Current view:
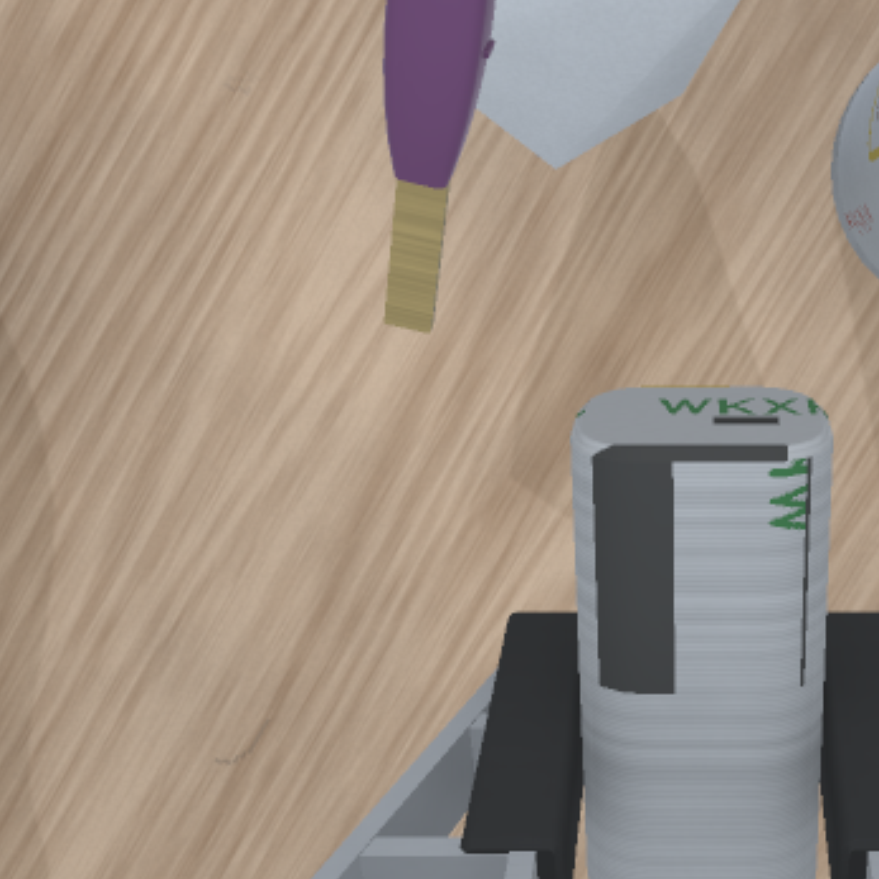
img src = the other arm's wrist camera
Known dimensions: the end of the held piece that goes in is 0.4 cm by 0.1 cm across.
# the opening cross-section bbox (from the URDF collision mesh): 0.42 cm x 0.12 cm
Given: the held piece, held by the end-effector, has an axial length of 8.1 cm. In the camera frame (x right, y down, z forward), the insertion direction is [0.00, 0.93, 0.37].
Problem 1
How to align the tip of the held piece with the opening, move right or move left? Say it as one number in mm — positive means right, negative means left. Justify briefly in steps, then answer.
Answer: Tip at (408, 325), opening at (746, 420)
Gap along the axis ≈ 1.4 mm
Pushed straight in, it lands at (409, 341)
Its miss has a component of 330.1 px left
Scale that way ≈ 12.79 px/mm
Offset = 330.1 / 12.79 = 25.8 mm
Answer: 25.8
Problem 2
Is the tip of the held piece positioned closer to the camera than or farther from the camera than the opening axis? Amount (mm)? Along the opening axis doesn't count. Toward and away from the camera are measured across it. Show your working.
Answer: Tip at (408, 325), opening at (746, 420)
Gap along the axis ≈ 1.4 mm
Pushed straight in, it lands at (409, 341)
Its miss has a component of 88.7 px farther from the camera
Scale that way ≈ 3.72 px/mm
Offset = 88.7 / 3.72 = 23.8 mm
Answer: farther, 23.8 mm
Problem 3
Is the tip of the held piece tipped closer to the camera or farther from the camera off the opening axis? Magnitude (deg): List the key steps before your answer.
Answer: If it were straight, the held piece would be seen about 76° from end-on
It's seen about 57° from end-on
Its rear end leans 76 - 57 = 19° closer to the camera, so its tip points farther from the camera
Answer: farther, 19°
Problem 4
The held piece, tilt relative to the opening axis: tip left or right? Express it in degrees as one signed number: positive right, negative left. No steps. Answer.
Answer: -11
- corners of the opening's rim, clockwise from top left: (716, 417), (775, 417), (776, 423), (716, 423)
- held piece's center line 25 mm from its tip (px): (437, 43)
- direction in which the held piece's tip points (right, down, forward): [-0.22, 0.76, 0.61]
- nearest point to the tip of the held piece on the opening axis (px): (746, 401)
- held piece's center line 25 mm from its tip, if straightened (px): (382, 15)
